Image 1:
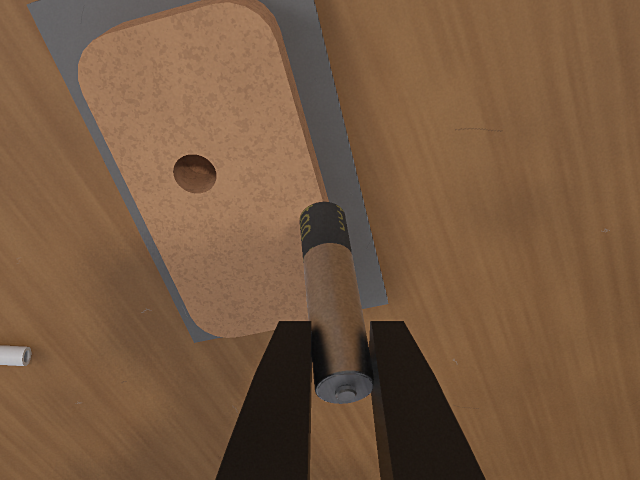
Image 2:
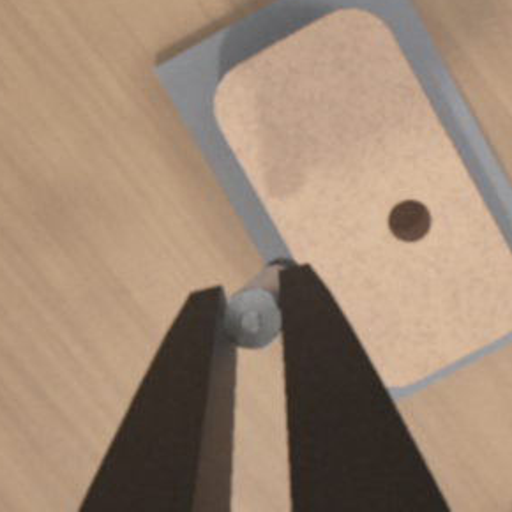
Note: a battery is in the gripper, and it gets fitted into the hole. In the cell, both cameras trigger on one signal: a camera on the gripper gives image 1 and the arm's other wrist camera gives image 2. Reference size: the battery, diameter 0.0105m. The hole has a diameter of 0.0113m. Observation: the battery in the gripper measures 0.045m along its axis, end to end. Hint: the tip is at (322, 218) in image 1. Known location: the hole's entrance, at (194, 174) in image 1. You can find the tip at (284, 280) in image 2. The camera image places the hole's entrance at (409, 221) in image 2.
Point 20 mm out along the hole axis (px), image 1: (178, 211)
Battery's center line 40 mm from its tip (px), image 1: (342, 369)
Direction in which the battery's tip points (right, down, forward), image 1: [-0.09, -0.69, 0.72]
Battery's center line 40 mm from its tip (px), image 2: (255, 315)
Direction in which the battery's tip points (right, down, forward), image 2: [0.16, 0.09, 0.98]
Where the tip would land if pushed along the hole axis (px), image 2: (283, 251)
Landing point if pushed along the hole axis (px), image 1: (322, 176)
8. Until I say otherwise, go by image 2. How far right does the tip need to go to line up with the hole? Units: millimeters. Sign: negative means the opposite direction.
33.1
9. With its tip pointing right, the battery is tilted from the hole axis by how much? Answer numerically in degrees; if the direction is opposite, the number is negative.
4
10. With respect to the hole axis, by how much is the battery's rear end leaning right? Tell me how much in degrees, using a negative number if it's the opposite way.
-4
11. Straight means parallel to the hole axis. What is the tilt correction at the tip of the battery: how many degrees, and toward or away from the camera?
13° toward the camera
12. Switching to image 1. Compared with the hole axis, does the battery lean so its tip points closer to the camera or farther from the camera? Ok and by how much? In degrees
Closer, 11°
